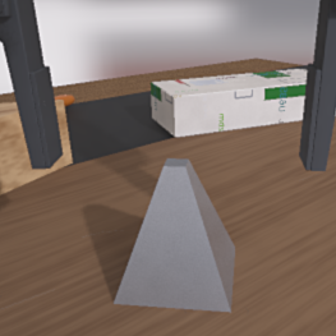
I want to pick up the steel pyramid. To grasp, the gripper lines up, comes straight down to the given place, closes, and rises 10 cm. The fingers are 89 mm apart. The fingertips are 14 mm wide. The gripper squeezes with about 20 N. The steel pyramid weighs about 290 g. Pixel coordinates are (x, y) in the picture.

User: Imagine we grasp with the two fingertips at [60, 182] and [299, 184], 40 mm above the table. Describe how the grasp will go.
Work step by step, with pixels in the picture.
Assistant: Way in: clear.
The fingers overlap it by 8 mm from their tips.
Width at the pads: 13 mm
Once gripped, the pads press on it about 20° from head-on.
Weight: about 290 g
Center of mass: [179, 242], 0 mm horizontally from the middle of where it's gripped
The pads can hold that.
Answer: It's held firmly, and lifts cleanly.
